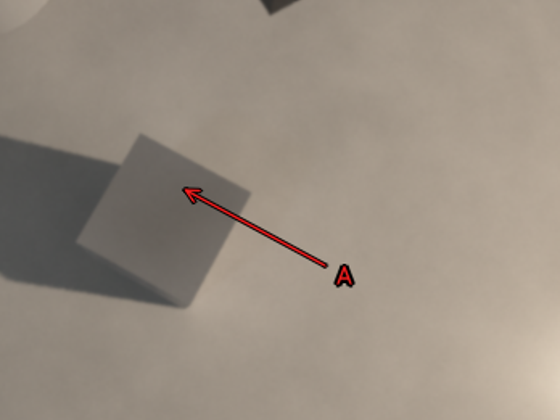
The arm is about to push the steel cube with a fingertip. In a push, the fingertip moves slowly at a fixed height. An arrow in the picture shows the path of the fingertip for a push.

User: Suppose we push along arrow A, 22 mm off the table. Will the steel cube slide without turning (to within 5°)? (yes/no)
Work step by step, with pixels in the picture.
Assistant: The push goes from (325, 265) to (185, 190).
In the picture, it goes mostly left.
The center of mass is at (164, 228).
The push's line passes above the center of mass.
Pushing left, above the center of mass, turns it counterclockwise.
Answer: no
